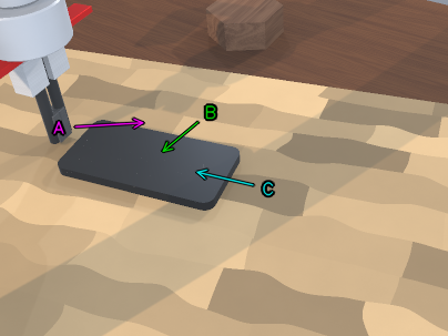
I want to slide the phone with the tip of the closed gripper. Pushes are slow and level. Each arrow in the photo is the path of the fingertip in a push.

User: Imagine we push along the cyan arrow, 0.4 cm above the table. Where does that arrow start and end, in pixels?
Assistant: From [253, 185] to [197, 172]

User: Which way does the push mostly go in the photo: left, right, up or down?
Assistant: left

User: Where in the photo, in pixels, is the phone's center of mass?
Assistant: [149, 161]

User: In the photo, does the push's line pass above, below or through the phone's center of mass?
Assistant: Through it

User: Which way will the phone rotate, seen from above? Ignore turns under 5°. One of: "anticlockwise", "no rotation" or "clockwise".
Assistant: no rotation
